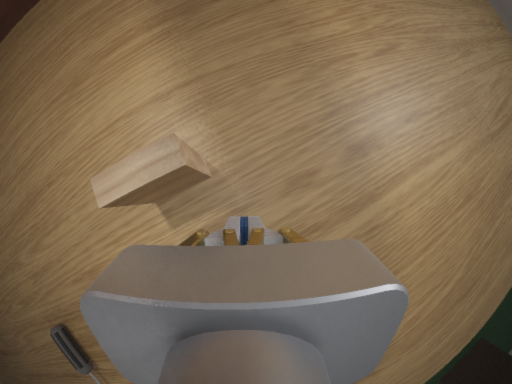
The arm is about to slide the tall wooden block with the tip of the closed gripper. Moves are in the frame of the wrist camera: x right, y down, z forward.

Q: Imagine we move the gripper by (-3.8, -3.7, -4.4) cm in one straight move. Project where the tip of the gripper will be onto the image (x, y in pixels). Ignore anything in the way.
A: (162, 168)

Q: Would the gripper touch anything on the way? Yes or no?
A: Yes
